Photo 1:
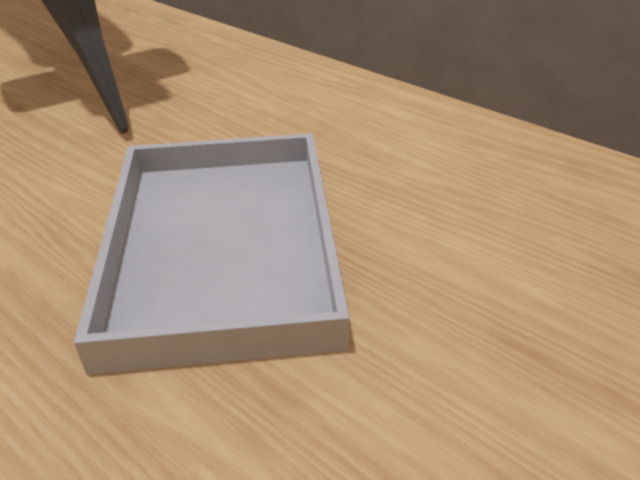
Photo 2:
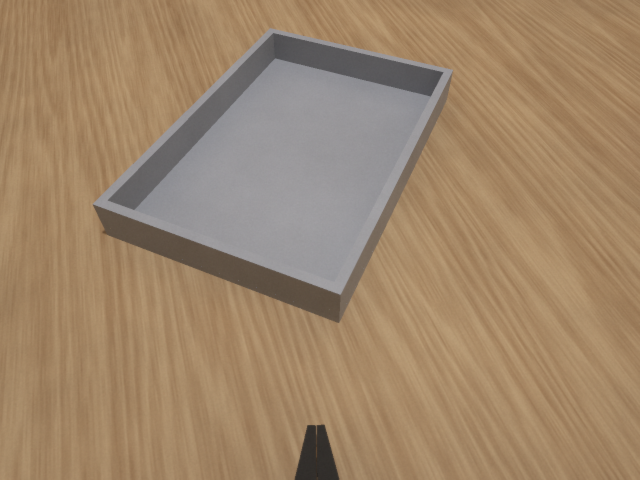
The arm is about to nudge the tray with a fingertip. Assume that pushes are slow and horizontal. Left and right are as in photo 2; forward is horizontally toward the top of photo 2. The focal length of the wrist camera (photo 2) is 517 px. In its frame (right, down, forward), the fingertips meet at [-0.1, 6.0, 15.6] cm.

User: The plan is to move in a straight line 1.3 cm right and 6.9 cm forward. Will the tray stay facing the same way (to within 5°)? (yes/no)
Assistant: no
